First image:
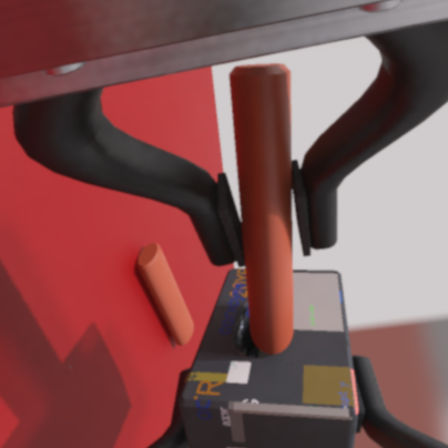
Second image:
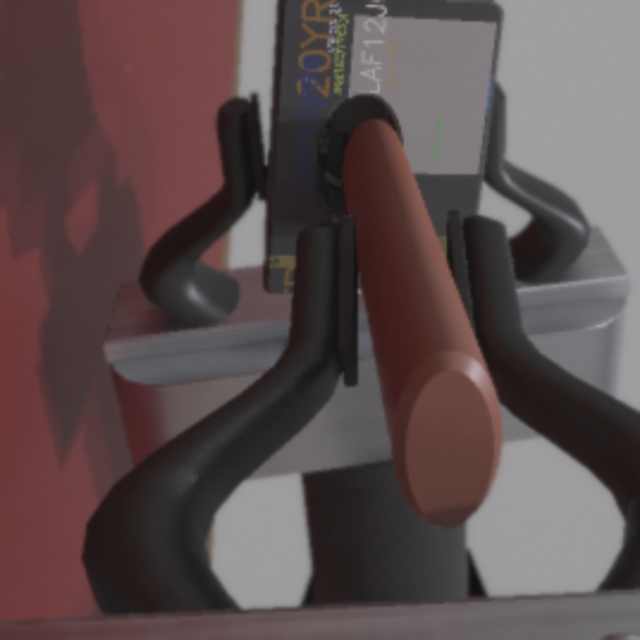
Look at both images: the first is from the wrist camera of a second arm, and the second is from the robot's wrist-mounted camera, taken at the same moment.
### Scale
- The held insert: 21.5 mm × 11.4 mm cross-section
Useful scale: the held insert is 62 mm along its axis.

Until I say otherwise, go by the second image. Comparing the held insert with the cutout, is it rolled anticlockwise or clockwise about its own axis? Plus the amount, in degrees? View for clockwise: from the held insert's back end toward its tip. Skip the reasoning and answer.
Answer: anticlockwise, 8°
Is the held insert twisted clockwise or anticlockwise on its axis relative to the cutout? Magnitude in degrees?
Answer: anticlockwise, 8°
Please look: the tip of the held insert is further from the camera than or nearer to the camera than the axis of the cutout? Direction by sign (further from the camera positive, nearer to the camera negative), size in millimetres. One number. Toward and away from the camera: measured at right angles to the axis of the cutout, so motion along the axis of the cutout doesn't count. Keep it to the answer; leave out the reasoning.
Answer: 2.9
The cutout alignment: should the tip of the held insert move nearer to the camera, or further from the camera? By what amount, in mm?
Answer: nearer, 2.9 mm
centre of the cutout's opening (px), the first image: [261, 323]
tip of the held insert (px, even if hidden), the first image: [271, 328]
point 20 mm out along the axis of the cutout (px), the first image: [257, 259]
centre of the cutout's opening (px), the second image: [358, 161]
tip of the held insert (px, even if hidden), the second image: [374, 173]
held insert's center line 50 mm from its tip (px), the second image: [427, 367]
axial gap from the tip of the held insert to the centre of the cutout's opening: 0.1 mm
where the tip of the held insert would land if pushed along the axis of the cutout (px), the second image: [374, 173]
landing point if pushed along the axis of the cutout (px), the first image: [271, 328]
